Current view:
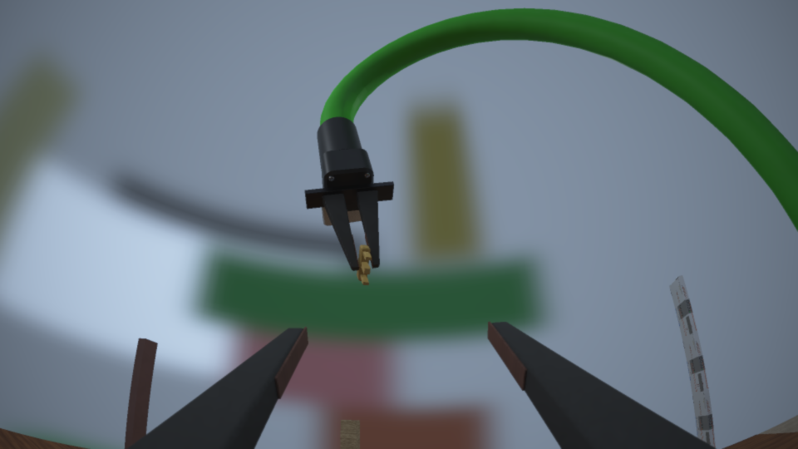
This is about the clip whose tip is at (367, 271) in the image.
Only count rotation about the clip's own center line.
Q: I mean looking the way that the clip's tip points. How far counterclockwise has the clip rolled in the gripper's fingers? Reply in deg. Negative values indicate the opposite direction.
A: 12

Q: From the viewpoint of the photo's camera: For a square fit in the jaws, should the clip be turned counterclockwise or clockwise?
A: counterclockwise

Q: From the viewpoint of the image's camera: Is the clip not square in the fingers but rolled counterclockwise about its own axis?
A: no
